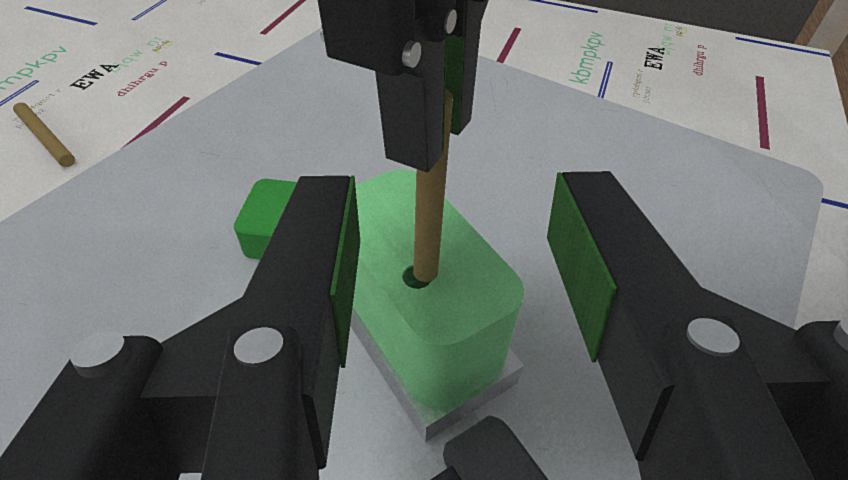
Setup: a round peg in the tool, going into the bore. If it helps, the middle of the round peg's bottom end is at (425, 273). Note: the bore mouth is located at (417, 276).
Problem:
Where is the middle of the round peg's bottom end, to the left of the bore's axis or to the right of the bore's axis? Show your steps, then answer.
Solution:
Tip at (425, 273), bore at (417, 276)
Gap along the axis ≈ 0.2 mm
Pushed straight in, it lands at (425, 273)
Its miss has a component of 8.2 px to the right
Scale that way ≈ 2.84 px/mm
Offset = 8.2 / 2.84 = 2.9 mm
Answer: right
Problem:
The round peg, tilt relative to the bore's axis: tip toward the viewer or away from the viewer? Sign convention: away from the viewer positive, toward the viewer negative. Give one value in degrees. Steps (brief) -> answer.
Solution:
Tip at (425, 273)
30 mm back along its center line: (429, 212)
If it were straight, that would be at (428, 213)
The difference has a component of 1.2 px away from the viewer
At about 2.32 px/mm, that's 1.2 / 2.32 = 0.5 mm
Its rear end leans asin(0.5 / 30) = 1° that way, so its tip points toward the viewer
Answer: -1
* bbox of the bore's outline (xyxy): [403, 265, 431, 288]
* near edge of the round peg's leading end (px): (425, 281)
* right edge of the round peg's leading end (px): (436, 273)
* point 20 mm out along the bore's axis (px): (418, 238)
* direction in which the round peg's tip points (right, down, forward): [-0.03, 0.67, 0.74]
